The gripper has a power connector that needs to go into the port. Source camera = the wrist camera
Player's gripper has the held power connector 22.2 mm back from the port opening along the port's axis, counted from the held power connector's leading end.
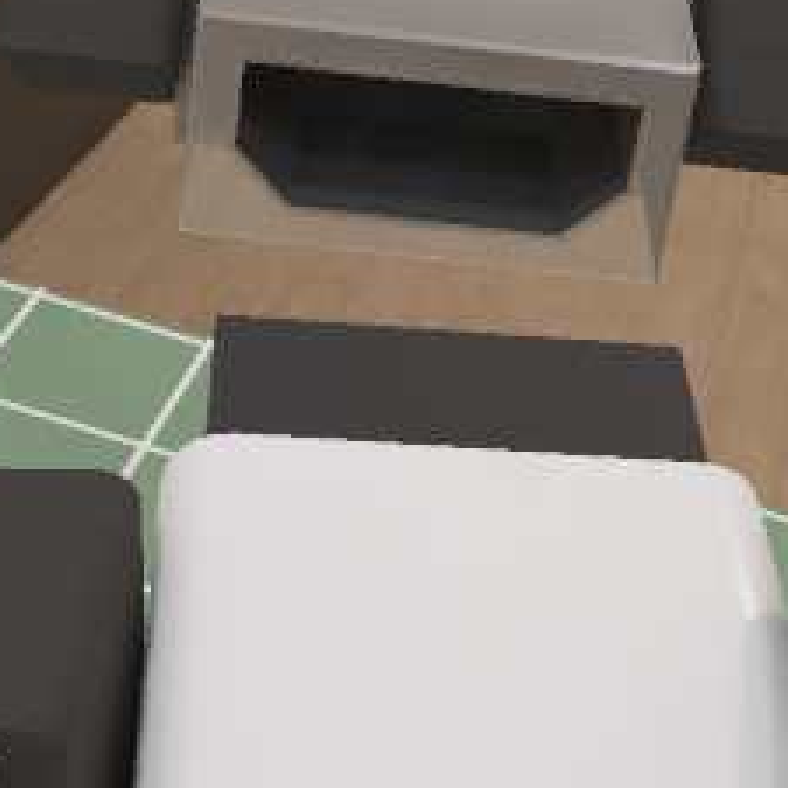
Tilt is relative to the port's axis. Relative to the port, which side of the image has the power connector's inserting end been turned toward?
Left
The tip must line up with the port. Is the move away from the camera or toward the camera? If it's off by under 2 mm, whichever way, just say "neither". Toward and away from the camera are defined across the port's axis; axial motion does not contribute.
neither
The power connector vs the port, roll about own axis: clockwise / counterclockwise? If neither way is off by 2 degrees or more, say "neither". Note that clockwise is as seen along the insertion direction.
neither
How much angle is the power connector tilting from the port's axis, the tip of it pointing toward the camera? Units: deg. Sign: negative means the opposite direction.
1
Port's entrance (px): [434, 153]
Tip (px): [439, 401]
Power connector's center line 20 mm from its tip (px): [463, 690]
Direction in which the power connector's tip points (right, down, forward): [-0.06, -0.44, 0.89]
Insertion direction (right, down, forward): [-0.01, -0.43, 0.90]
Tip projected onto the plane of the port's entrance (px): [439, 174]
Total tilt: 3 degrees
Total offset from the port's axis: 1.5 mm
